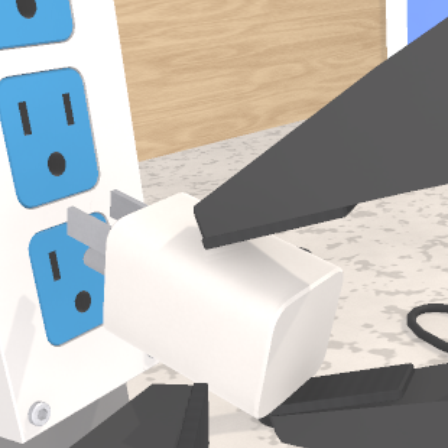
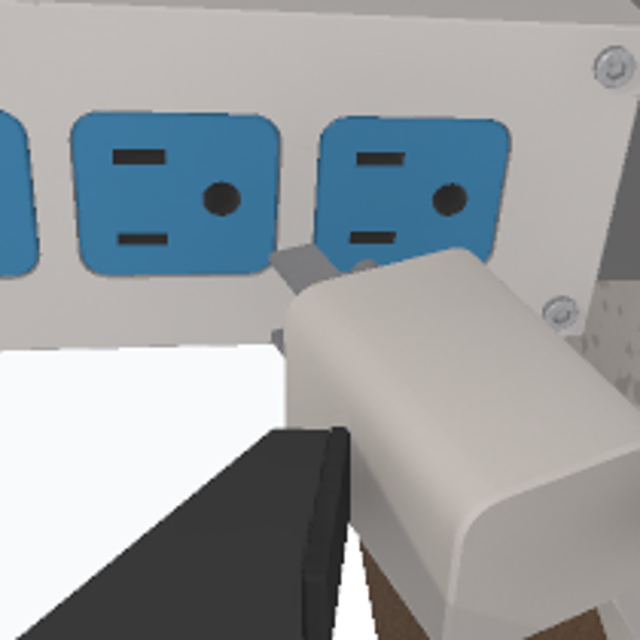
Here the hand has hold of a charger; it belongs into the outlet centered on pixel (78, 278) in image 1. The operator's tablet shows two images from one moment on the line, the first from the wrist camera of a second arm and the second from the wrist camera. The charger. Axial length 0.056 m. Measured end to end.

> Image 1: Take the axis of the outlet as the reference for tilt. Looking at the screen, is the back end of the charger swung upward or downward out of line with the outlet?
downward
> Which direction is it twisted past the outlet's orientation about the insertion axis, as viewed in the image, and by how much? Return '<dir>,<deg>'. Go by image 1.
counterclockwise,3.1
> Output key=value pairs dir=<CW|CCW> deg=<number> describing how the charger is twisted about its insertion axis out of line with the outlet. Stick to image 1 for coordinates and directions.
dir=CCW deg=3.1
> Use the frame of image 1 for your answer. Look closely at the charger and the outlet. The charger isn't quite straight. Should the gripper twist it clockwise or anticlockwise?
clockwise
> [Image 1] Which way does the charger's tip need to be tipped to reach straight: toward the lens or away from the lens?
Away from the lens, by 6.6°.
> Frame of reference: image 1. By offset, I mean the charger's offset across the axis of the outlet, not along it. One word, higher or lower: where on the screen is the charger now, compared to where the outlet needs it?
higher
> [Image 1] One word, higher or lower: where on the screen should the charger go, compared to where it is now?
lower
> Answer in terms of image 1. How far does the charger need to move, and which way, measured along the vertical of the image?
10.9 mm toward the bottom
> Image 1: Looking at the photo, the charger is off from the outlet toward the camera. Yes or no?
Yes
